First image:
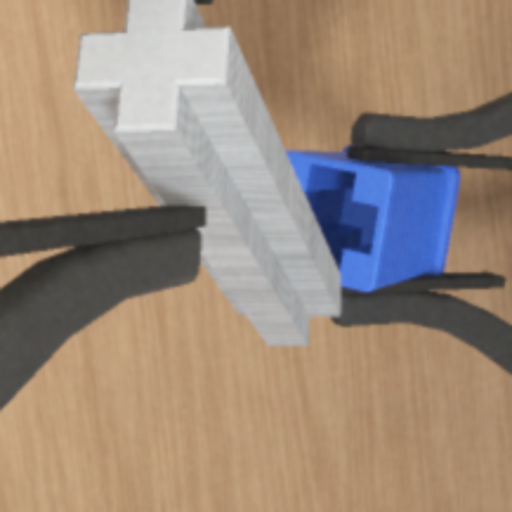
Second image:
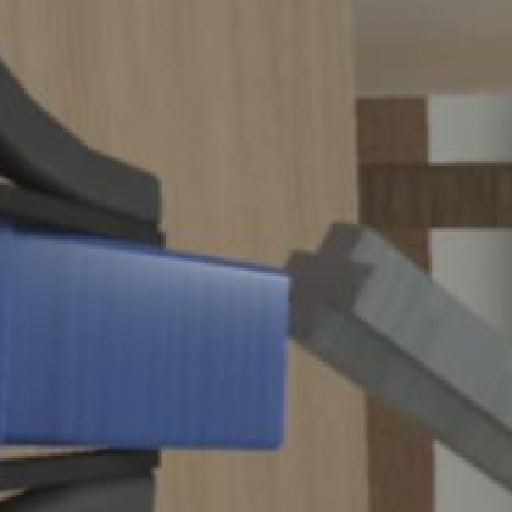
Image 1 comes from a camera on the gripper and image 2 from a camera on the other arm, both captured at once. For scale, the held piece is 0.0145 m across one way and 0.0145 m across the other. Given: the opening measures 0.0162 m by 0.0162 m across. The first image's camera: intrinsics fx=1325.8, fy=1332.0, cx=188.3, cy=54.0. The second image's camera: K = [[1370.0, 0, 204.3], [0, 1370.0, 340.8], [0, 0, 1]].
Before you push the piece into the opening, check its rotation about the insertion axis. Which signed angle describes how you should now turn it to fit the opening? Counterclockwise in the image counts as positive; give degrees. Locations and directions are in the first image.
-14°

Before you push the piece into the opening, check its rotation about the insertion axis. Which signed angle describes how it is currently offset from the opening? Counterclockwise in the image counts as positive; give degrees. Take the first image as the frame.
+14°

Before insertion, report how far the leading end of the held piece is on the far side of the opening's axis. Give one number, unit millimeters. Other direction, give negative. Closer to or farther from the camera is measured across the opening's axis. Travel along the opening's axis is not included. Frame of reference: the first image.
2.8

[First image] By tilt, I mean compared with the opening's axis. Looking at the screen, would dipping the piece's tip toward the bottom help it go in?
No

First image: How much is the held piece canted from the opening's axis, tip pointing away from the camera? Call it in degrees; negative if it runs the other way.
14

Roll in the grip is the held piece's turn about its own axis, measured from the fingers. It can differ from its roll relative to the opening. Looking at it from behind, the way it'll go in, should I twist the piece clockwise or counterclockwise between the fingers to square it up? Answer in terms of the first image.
clockwise

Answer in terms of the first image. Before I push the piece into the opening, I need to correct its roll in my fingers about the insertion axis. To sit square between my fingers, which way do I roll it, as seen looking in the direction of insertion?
Clockwise
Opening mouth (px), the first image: [324, 219]
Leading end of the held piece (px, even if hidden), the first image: [290, 296]
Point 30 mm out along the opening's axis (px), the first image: [254, 229]
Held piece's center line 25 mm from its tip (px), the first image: [258, 242]
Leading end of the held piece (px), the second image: [318, 276]
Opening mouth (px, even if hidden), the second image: [221, 359]
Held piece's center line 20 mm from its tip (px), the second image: [423, 354]
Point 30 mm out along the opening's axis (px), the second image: [389, 374]
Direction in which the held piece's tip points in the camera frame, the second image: [-0.68, -0.45, -0.57]
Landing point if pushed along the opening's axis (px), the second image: [234, 262]
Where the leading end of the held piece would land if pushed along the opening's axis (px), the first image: [321, 288]
